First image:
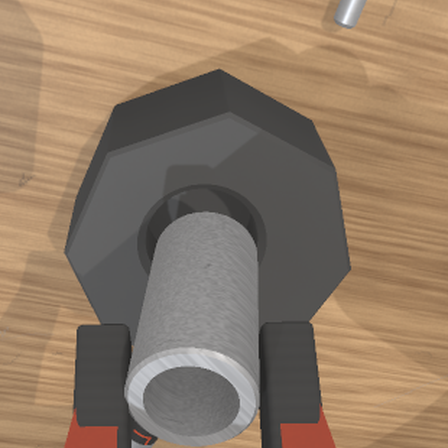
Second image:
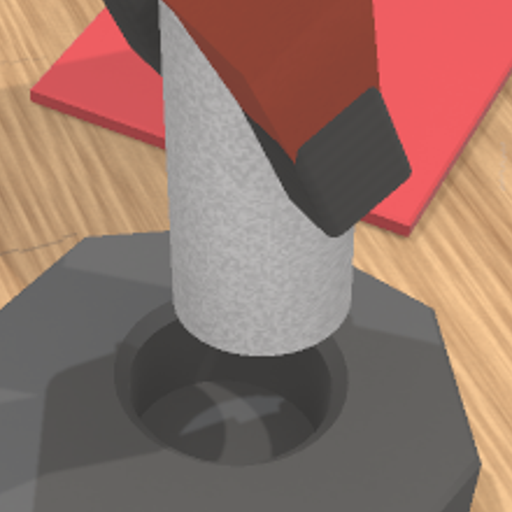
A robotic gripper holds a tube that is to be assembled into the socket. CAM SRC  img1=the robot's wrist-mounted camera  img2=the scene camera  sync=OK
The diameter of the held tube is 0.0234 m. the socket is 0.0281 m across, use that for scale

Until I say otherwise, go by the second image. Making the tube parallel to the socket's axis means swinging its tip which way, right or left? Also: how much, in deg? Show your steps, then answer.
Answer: Tip at (261, 295)
20 mm back along its center line: (261, 173)
If it were straight, that would be at (271, 183)
The difference has a component of 10.6 px left
At about 8.14 px/mm, that's 10.6 / 8.14 = 1.3 mm
Its back end leans asin(1.3 / 20) = 4° that way, so its tip points right
Answer: 4° left
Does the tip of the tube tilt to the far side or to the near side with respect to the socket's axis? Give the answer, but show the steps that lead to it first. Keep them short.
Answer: Tip at (261, 295)
20 mm back along its center line: (261, 173)
If it were straight, that would be at (271, 183)
The difference has a component of 9.5 px to the far side
At about 5.49 px/mm, that's 9.5 / 5.49 = 1.7 mm
Its back end leans asin(1.7 / 20) = 5° that way, so its tip points to the near side
Answer: near side
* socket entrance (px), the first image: (201, 246)
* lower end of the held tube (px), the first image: (205, 259)
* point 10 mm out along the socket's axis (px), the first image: (204, 267)
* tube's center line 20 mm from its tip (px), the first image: (200, 311)
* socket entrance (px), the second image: (230, 374)
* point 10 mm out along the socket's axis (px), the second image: (234, 324)
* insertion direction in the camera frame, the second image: [0.01, 0.65, 0.76]
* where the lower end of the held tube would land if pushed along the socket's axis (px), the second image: (255, 362)
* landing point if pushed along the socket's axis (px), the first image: (202, 230)
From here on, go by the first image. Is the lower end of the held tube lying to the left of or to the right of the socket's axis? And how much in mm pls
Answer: 0.6 mm right
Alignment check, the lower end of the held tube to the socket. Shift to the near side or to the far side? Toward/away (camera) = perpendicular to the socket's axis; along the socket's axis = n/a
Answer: far side
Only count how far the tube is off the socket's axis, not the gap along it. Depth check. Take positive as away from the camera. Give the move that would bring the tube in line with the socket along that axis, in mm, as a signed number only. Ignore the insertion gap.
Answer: +4.1
